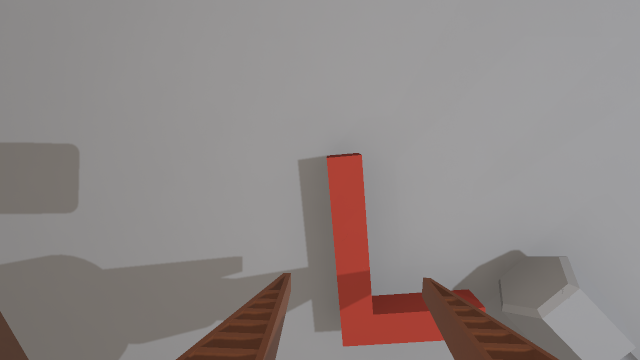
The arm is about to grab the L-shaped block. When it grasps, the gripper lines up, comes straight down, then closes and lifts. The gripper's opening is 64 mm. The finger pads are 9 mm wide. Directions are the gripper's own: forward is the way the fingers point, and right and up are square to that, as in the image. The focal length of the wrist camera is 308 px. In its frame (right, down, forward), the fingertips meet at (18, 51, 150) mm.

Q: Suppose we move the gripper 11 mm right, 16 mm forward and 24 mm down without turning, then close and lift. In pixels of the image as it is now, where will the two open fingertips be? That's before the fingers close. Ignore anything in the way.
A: (313, 310) and (430, 315)

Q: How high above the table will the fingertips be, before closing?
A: 24 mm

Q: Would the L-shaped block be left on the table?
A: Yes.

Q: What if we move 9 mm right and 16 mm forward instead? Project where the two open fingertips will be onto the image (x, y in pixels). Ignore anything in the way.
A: (310, 268) and (430, 272)

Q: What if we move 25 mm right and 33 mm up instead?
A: (344, 219) and (481, 223)
